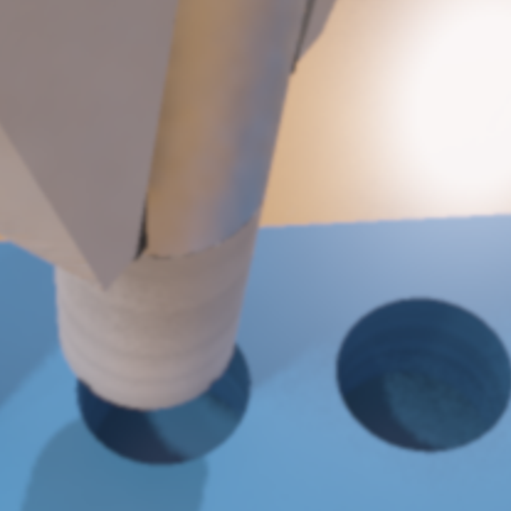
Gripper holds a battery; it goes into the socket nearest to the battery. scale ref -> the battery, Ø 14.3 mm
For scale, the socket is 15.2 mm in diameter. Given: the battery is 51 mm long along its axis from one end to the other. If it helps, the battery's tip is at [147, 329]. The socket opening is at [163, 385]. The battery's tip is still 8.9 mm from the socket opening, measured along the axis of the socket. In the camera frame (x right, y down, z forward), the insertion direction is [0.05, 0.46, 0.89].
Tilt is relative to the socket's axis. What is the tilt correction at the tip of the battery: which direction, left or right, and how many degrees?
Right, 5°
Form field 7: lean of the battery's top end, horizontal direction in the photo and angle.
Right, 5°
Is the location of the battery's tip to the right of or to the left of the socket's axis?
Left
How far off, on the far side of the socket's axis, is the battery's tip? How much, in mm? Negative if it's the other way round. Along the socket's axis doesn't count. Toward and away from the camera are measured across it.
0.6
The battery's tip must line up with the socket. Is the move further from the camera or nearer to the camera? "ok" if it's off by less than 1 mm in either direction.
ok
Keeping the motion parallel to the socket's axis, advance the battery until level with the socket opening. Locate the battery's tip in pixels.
[154, 381]
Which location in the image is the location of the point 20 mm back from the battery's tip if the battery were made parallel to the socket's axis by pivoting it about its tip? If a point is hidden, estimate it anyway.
[128, 179]
